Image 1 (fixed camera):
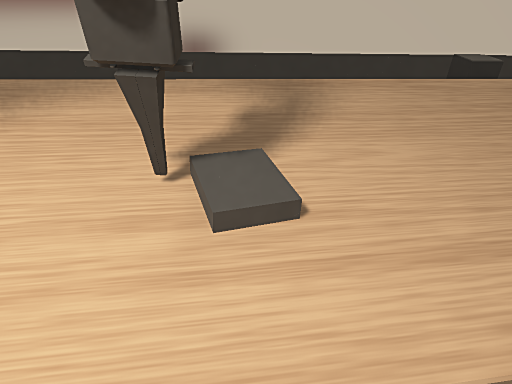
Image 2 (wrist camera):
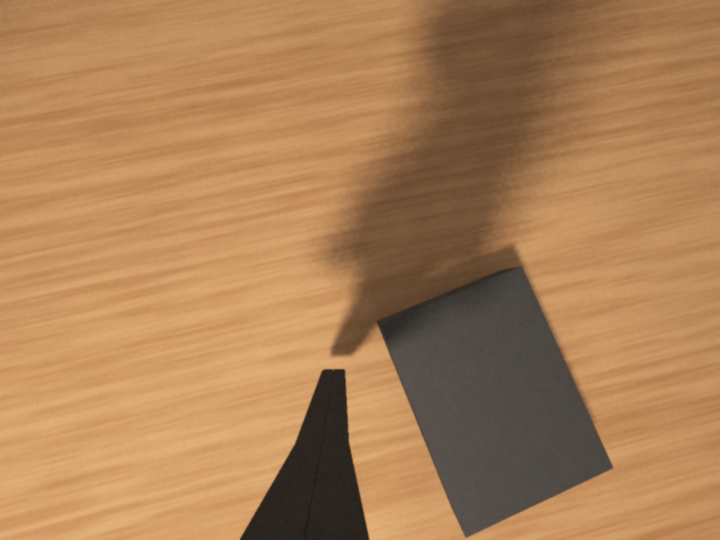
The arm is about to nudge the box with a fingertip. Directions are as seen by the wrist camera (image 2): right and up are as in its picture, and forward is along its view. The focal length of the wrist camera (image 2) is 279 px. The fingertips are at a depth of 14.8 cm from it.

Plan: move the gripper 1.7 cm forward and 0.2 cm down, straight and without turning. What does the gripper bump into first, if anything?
The table
